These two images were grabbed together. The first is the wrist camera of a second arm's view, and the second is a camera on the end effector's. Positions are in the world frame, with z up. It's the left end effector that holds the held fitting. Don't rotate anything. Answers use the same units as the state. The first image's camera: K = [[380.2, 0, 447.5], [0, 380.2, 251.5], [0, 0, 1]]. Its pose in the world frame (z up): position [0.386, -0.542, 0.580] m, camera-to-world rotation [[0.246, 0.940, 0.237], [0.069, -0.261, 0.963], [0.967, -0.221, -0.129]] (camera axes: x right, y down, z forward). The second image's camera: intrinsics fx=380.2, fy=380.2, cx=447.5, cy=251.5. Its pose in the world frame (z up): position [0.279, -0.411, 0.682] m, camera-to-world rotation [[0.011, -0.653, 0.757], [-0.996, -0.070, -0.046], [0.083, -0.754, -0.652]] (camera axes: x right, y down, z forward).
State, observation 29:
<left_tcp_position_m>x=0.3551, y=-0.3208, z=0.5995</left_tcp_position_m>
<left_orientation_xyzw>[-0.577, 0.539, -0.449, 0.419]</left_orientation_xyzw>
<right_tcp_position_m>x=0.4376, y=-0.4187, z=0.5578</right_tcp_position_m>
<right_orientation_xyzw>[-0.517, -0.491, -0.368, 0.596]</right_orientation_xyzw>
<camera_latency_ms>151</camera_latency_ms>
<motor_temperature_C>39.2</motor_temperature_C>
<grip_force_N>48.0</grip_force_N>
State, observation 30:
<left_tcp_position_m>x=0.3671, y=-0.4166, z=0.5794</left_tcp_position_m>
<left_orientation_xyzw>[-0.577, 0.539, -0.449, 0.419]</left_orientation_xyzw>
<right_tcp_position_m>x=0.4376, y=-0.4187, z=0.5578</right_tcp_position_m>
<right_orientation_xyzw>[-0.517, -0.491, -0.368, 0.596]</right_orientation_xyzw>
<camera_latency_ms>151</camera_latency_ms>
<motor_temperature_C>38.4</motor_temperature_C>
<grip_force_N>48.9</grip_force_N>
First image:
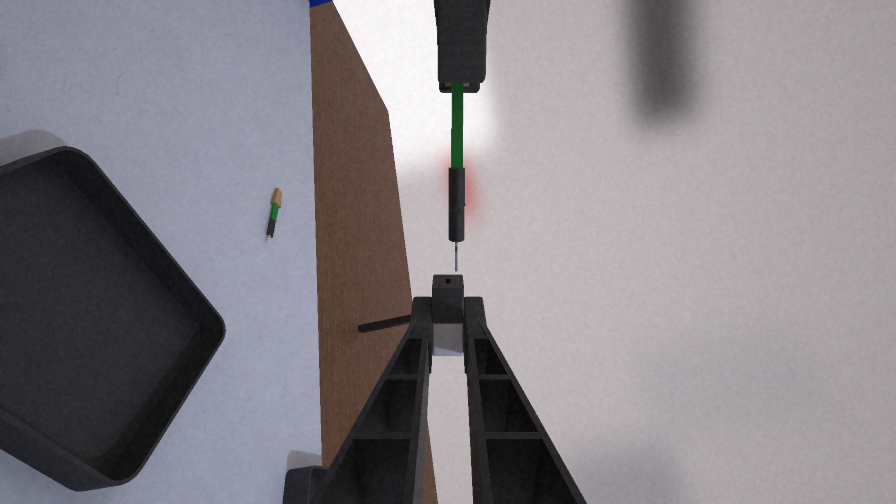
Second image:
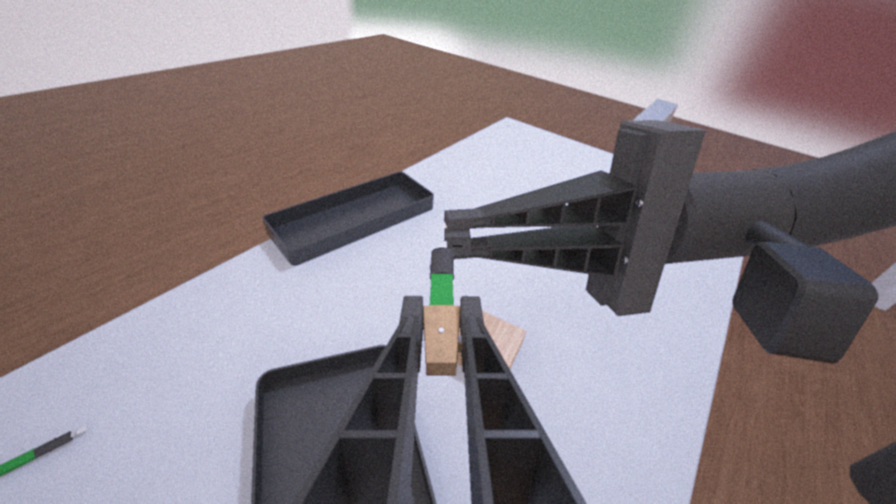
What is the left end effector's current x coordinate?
0.3671
